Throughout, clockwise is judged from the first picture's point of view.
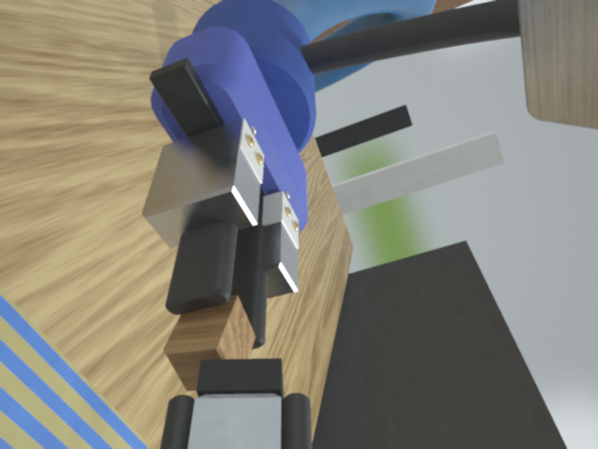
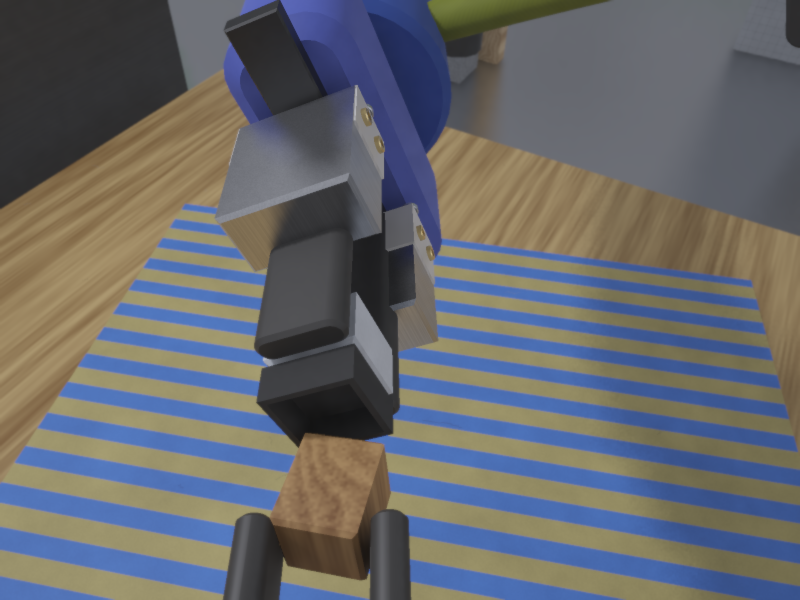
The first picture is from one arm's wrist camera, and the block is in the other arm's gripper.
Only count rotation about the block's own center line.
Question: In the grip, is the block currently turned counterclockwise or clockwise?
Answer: Clockwise
